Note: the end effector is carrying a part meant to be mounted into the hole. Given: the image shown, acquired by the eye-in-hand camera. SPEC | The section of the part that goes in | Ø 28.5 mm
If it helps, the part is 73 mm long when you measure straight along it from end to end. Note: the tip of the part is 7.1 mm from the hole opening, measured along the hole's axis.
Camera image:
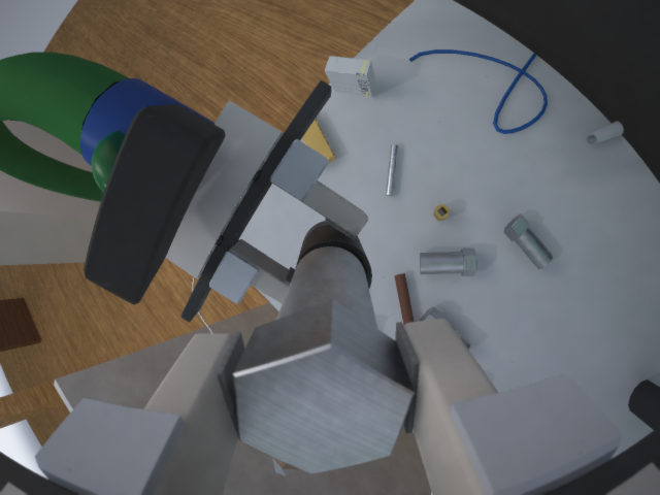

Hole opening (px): (333, 278)
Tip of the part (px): (329, 281)
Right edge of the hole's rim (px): (367, 276)
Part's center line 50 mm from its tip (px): (324, 355)
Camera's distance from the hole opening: 13.0 cm
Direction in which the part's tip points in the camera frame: [0.03, -0.26, 0.96]
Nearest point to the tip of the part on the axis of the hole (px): (333, 284)
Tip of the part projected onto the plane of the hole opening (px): (329, 275)
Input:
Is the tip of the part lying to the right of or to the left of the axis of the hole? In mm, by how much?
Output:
Left, 1.5 mm
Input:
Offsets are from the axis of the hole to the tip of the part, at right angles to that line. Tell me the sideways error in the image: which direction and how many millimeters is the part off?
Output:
Left, 1.5 mm
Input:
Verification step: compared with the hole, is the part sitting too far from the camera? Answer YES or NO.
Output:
NO
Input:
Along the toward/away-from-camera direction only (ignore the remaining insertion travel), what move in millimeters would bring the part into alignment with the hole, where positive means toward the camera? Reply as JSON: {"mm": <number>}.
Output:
{"mm": -1.5}
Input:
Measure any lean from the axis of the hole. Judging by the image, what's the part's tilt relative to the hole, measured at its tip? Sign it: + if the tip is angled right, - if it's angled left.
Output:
2.3°
